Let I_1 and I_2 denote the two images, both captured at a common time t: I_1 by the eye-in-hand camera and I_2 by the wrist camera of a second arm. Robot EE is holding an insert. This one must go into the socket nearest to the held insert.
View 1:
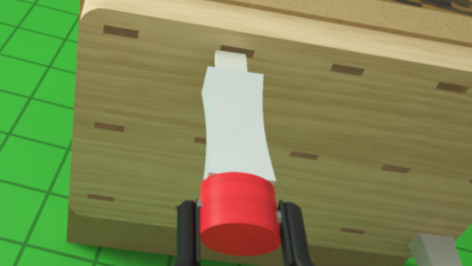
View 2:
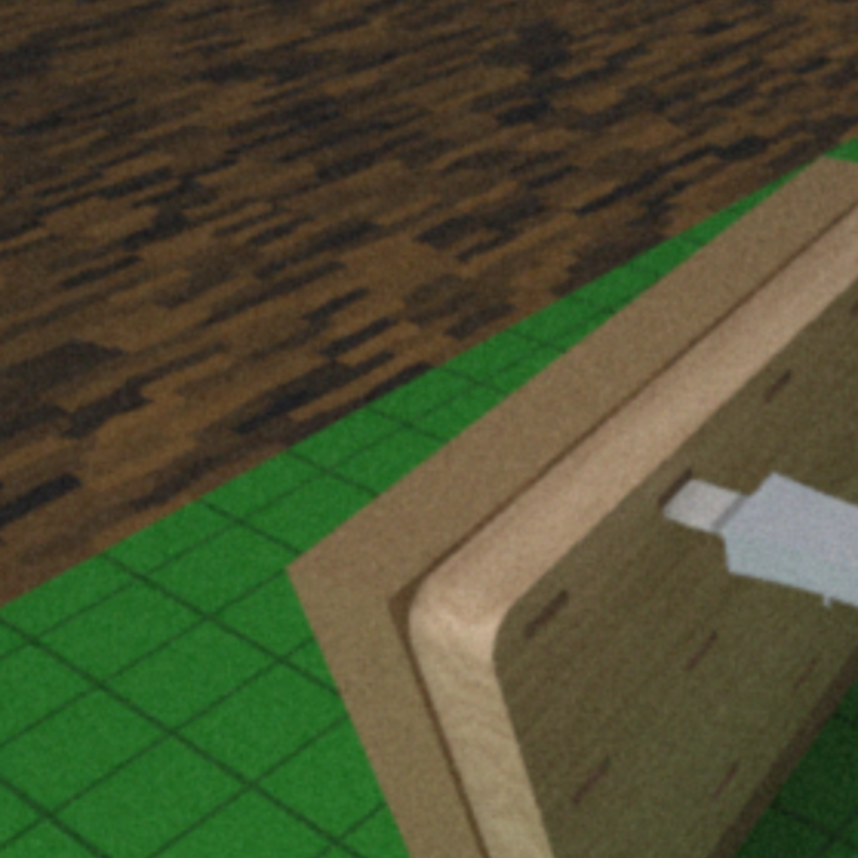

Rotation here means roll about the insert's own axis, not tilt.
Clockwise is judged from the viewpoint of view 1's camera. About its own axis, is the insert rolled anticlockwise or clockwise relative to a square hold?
Clockwise
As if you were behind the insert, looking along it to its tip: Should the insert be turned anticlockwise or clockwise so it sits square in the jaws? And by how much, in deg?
8° anticlockwise
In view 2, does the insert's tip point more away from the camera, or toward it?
Away
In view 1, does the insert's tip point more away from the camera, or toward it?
Away
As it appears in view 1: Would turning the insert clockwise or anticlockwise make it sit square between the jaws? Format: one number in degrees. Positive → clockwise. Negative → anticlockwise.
-8
